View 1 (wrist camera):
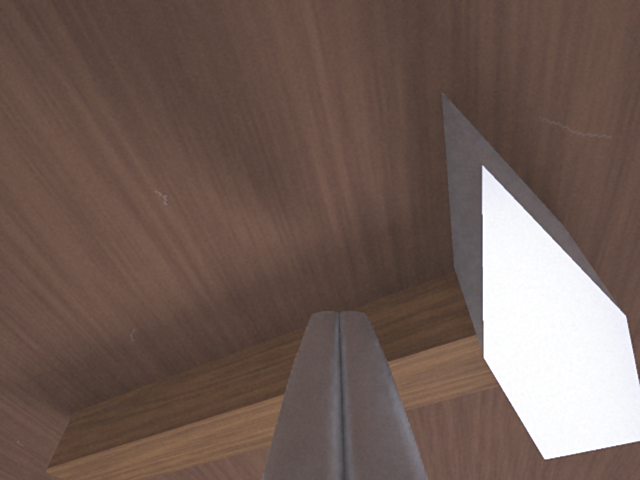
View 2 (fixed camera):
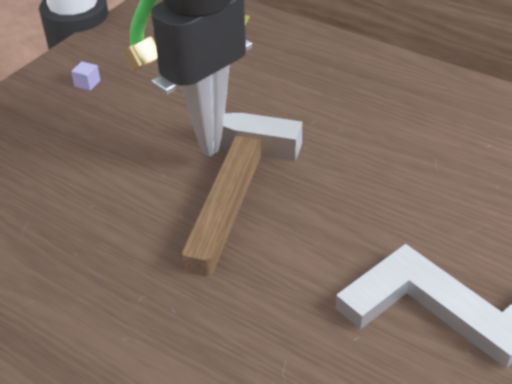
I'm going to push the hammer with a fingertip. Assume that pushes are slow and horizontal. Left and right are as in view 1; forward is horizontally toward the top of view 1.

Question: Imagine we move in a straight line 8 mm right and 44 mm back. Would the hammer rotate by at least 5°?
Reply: Yes.

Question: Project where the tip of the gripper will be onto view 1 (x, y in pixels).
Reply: (358, 406)

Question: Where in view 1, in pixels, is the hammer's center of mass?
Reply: (508, 337)

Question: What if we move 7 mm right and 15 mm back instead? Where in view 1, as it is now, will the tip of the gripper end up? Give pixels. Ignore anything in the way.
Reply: (363, 355)

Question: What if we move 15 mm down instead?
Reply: (337, 278)

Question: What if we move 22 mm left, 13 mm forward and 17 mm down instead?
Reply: (257, 237)
